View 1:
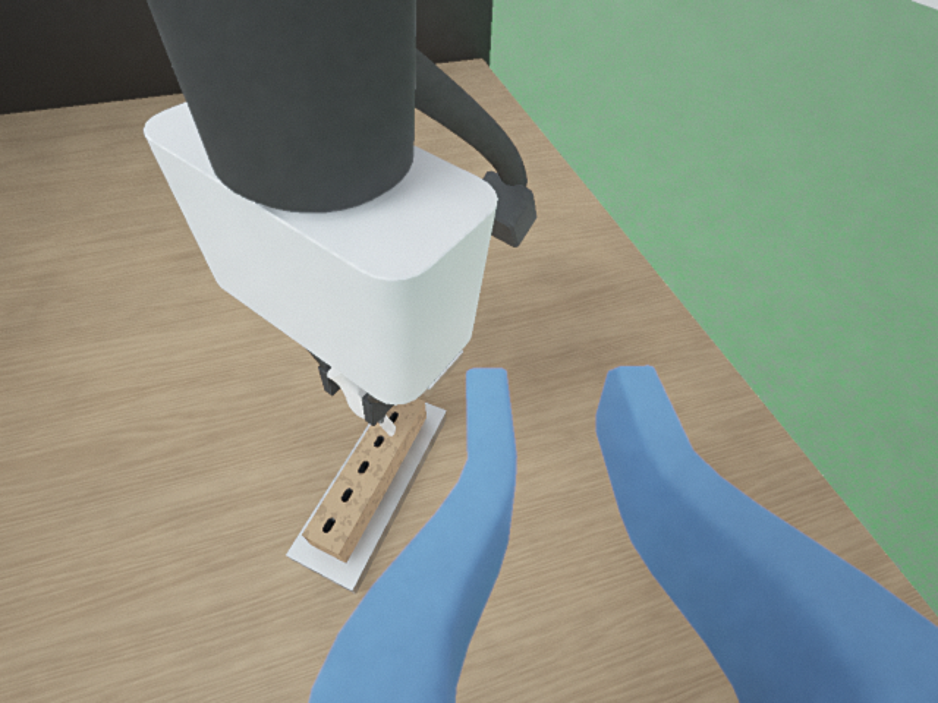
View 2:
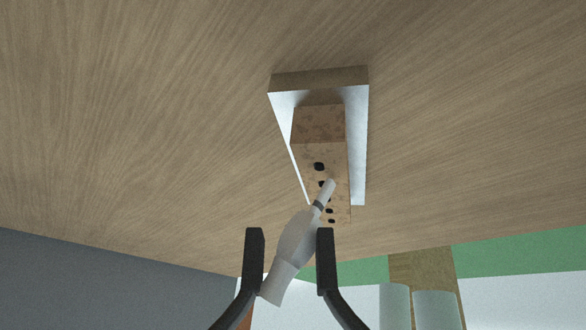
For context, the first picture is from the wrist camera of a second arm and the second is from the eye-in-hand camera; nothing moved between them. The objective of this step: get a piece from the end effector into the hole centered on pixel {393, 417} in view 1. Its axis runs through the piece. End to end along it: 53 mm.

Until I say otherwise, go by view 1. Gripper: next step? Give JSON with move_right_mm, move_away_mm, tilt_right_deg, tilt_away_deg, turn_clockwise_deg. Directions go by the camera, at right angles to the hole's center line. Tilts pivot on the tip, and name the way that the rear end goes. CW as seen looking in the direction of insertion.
{"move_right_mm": 2.1, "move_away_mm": 9.5, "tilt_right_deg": 20, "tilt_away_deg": -16, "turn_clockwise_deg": 17}
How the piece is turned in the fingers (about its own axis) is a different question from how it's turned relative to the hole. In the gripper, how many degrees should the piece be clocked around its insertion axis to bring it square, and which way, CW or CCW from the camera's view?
30° CW
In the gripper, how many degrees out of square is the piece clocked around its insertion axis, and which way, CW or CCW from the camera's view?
30° CCW
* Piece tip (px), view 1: [392, 431]
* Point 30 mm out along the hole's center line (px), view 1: [386, 388]
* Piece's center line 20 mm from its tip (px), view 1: [373, 409]
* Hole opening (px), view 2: [319, 166]
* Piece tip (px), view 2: [331, 181]
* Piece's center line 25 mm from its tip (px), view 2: [304, 231]
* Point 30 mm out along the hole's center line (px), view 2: [315, 237]
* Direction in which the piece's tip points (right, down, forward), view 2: [0.49, -0.79, 0.36]
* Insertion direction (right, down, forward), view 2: [0.10, -0.85, 0.52]
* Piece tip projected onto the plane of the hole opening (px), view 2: [331, 176]
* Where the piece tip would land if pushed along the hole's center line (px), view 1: [393, 433]
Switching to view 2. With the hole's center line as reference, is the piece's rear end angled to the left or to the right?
Left
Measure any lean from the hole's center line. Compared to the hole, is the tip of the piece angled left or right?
Right.
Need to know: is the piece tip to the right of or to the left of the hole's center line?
Right
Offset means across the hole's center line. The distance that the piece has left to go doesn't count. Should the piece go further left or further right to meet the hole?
left
